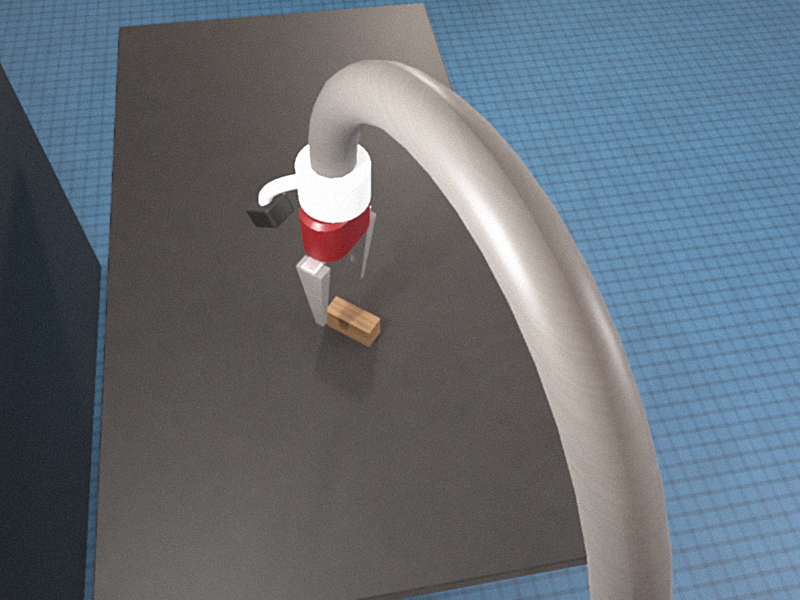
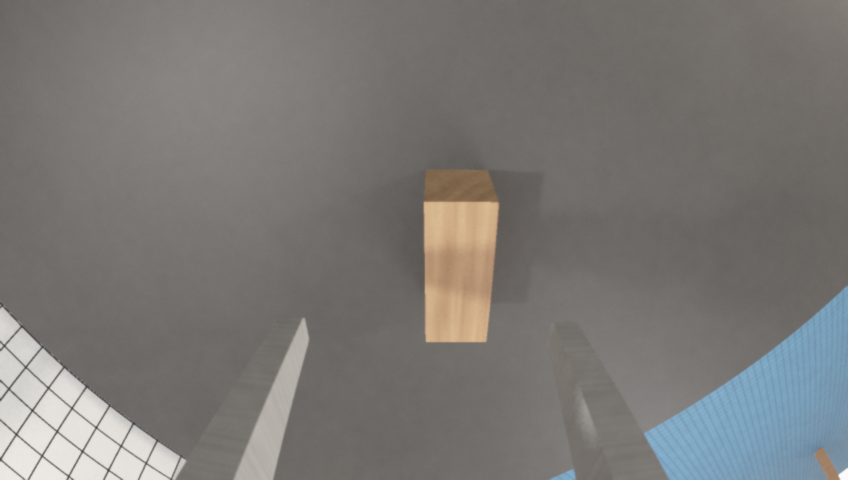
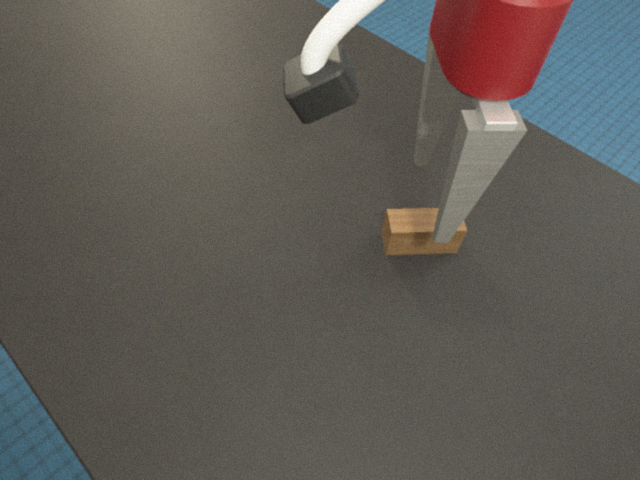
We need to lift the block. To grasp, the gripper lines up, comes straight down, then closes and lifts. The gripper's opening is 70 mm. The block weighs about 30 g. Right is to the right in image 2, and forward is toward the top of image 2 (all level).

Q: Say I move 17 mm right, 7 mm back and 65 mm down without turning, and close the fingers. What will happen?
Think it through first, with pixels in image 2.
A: Open fingertips: (387, 239) and (550, 242)
Their height above the table: 6 mm
Way in: clear.
The fingers overlap it by 26 mm from their tips.
Width at the pads: 24 mm
Once gripped, the pads press on it head-on.
Weight: about 30 g
Center of mass: (456, 257), 2 mm horizontally from the middle of where it's gripped
The pads can hold that.
Answer: It's held firmly, and lifts cleanly.
